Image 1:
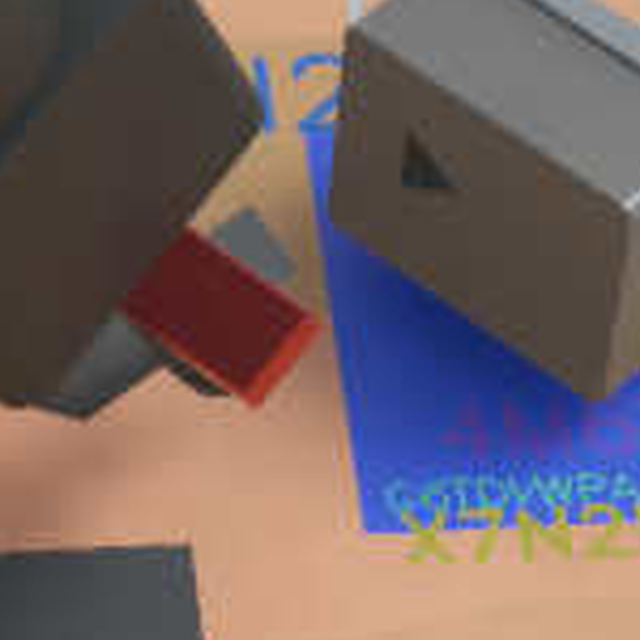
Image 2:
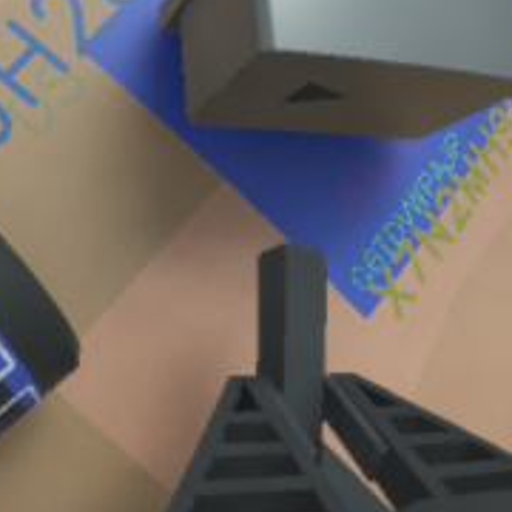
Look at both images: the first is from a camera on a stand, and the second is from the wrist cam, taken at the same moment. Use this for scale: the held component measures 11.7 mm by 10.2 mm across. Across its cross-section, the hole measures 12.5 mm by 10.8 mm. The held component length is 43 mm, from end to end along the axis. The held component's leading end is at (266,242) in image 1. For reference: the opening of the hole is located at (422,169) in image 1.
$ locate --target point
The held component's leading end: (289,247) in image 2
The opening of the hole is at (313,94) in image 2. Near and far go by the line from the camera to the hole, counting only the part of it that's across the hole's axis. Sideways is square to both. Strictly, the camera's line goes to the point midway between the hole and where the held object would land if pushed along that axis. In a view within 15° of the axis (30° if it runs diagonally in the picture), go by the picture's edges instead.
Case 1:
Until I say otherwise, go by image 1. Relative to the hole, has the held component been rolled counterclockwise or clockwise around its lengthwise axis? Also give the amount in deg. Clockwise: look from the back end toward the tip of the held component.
0°

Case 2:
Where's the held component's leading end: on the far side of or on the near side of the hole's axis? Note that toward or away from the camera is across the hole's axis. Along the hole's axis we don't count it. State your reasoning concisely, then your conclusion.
Image 1: tip at (266,242), hole at (422,169)
Image 2: tip at (289,247), hole at (313,94)
Let g be the gap along the axis, d the offset away from image 1's camera, and s the offset downward in image 1
s ≈ -5.7 mm
In image 1 it looks 23.5 mm out along the axis: 0.83 g + 0.56 d = 23.5
In image 2 it looks -5.7 mm across the axis (right is positive): -0.82 d + 0.57 s = -5.7
Solving: g = 26.3 mm, d = 3.0 mm
Answer: far side

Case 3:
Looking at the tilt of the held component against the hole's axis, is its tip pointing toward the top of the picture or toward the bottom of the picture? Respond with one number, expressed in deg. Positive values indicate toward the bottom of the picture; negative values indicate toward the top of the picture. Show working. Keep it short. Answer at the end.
Tip at (266,242)
30 mm back along its center line: (116,348)
If it were straight, that would be at (123,357)
The difference has a component of 11.1 px toward the top of the picture
At about 7.2 px/mm, that's 11.1 / 7.2 = 1.5 mm
Its back end leans asin(1.5 / 30) = 3° that way, so its tip points toward the bottom of the picture
Answer: 3
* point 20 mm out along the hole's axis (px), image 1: (330,243)
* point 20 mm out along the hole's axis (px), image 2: (322,210)
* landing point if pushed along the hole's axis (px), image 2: (279,91)
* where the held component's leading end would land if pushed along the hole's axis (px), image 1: (388,145)

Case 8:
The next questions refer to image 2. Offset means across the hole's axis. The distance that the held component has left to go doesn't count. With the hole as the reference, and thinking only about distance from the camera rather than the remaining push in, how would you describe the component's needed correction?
Further from the camera

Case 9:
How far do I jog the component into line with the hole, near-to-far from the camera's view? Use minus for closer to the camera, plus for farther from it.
+2.9 mm
